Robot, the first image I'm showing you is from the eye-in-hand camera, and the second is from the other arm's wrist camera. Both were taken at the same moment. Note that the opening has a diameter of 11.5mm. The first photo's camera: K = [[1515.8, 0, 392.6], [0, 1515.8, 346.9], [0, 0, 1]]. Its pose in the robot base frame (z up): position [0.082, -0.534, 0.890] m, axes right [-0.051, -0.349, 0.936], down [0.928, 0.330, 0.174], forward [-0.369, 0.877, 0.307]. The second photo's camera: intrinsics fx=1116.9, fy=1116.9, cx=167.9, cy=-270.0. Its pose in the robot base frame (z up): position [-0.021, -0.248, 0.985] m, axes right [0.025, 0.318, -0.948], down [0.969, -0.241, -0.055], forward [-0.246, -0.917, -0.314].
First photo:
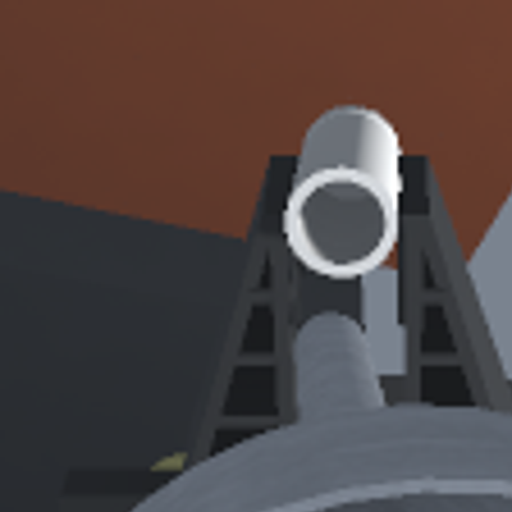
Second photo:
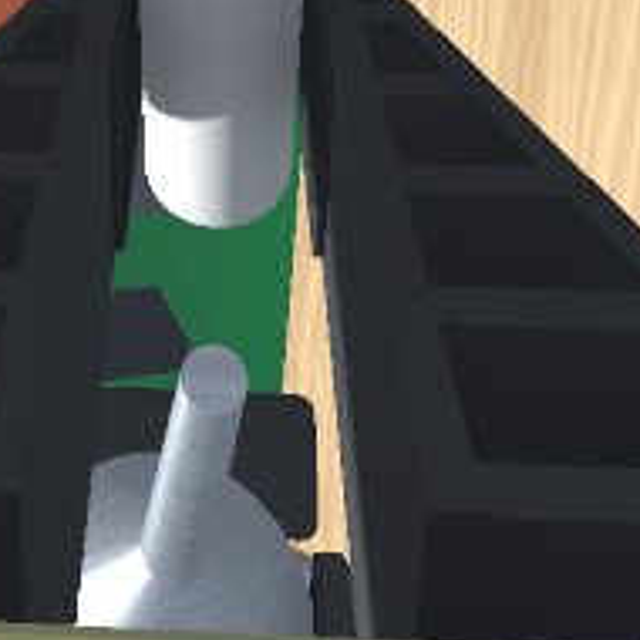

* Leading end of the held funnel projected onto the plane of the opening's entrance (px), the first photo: [342, 251]
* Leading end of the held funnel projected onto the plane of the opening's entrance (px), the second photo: [217, 195]
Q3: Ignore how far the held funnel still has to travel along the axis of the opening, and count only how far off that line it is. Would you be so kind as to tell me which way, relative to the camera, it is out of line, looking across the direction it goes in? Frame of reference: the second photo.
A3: Toward the camera
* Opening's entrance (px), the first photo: [341, 222]
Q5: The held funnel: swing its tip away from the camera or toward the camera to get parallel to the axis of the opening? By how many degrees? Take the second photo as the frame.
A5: 0.3° away
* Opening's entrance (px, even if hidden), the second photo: [218, 161]
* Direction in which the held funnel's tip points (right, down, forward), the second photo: [0.09, -0.83, -0.55]
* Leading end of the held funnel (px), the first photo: [330, 346]
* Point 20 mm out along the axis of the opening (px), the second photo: [216, 273]
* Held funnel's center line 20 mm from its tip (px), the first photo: [343, 418]
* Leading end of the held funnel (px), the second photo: [214, 378]
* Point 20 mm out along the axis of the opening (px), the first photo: [335, 271]
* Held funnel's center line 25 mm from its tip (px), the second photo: [191, 477]
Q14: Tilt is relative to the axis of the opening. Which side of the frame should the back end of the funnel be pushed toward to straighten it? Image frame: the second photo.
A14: Right
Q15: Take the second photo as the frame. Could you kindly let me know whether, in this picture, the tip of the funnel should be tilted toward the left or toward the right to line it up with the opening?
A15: The tip should be tilted toward the left.
